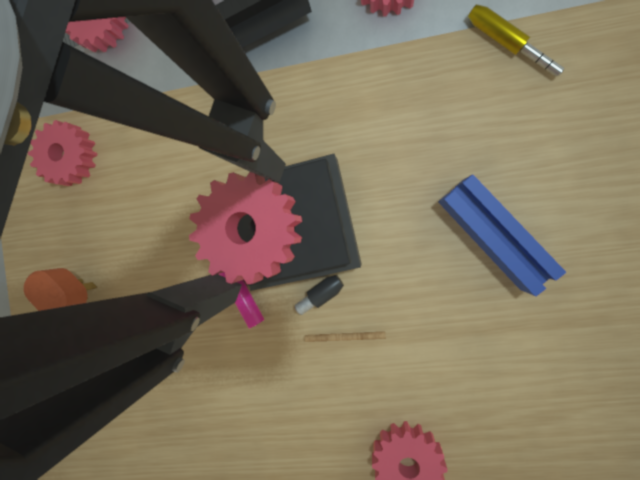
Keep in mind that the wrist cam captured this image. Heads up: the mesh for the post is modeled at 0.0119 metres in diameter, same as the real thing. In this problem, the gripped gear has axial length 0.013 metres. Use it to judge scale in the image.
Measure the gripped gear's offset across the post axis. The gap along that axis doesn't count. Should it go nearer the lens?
Yes
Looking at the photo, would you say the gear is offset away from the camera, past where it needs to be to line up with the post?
Yes
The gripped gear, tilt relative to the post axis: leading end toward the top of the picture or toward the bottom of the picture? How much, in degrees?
Down, 0.5°
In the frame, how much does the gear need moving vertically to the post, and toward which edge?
1.5 mm, toward the top edge
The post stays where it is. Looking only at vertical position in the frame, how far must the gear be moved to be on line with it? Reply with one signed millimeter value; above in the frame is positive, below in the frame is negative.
+1.5 mm
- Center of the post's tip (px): (259, 225)
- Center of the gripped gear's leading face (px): (251, 228)
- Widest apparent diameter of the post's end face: 19 px
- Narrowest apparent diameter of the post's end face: 18 px
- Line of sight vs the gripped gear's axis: 21.0°
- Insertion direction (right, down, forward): [0.15, -0.01, 0.99]
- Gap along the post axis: 2.7 mm
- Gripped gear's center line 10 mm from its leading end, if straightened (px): (243, 228)
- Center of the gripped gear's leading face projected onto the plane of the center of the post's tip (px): (253, 228)
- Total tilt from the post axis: 1.5°
